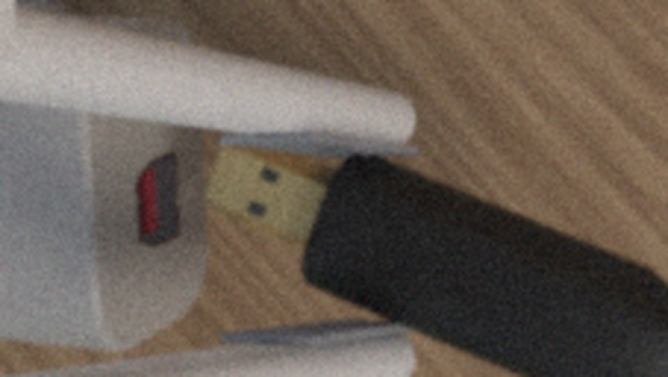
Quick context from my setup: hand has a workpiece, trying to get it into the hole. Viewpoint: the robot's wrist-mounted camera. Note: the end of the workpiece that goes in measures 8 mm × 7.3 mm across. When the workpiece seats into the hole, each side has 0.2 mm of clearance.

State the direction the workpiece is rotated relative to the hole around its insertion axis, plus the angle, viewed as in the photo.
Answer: clockwise, 14°
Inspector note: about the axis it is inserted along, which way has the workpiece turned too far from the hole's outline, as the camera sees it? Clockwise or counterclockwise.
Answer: clockwise
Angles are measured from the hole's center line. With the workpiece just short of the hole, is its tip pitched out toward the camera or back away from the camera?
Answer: Out toward the camera
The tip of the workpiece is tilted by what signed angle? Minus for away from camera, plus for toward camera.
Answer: +6°
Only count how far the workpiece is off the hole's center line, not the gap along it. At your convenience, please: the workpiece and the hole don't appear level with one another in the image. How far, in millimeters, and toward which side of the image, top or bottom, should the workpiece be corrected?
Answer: Toward the bottom, 4 mm
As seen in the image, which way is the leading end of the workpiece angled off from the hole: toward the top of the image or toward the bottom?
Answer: top
